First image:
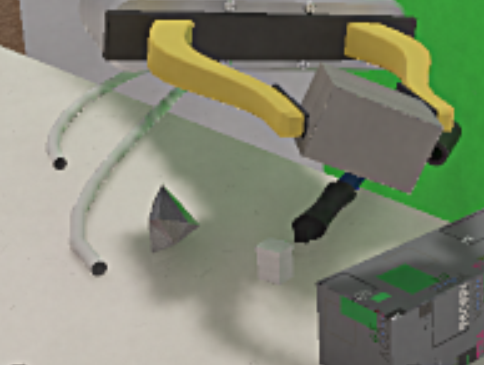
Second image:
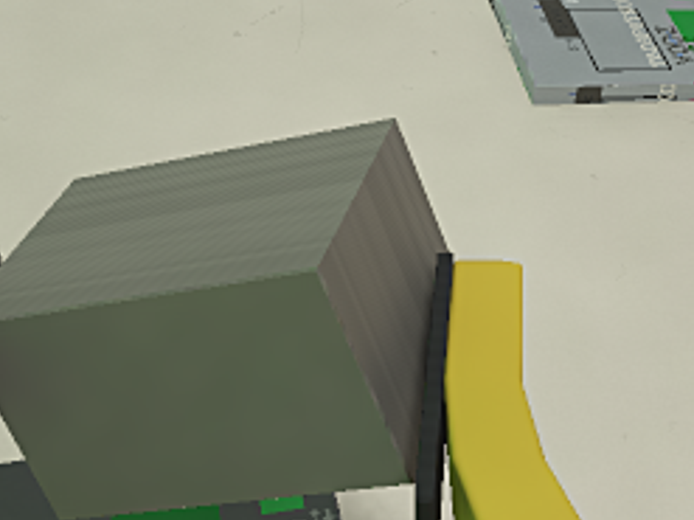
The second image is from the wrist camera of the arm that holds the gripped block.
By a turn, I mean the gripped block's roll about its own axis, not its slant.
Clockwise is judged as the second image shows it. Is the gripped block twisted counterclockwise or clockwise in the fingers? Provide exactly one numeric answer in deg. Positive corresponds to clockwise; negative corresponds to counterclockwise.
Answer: -18
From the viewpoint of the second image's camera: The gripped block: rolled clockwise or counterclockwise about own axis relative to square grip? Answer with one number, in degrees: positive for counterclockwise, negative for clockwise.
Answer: 18
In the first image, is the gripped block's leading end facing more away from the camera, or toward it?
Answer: Toward
